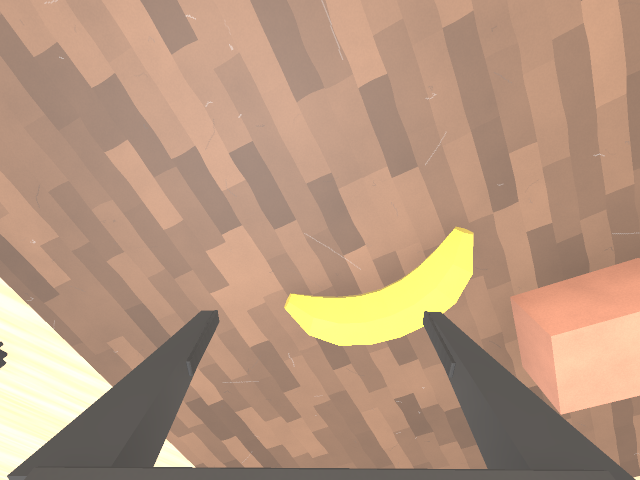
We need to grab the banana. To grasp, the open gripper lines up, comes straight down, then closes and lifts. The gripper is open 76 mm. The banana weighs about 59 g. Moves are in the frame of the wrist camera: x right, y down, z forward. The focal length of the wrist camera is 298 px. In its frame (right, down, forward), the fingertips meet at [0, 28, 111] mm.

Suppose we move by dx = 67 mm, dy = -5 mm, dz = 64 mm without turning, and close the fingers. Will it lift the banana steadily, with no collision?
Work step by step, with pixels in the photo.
Open fingertips: [370, 279] and [500, 279]
Their height above the table: 9 mm
Way in: clear.
The fingers overlap it by 18 mm from their tips.
Width at the pads: 44 mm
Once gripped, the pads press on it about 10° from head-on.
Weight: about 59 g
Center of mass: [386, 302], 27 mm horizontally from the middle of where it's gripped
The pads can hold that.
Answer: Yes.

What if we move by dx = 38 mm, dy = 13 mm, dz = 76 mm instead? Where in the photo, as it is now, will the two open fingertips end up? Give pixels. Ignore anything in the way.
[320, 305] and [441, 306]

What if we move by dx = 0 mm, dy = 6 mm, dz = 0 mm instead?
[218, 331] and [423, 332]

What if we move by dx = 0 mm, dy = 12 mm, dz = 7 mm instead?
[225, 341] and [416, 342]

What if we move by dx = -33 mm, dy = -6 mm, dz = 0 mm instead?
[130, 299] and [334, 300]
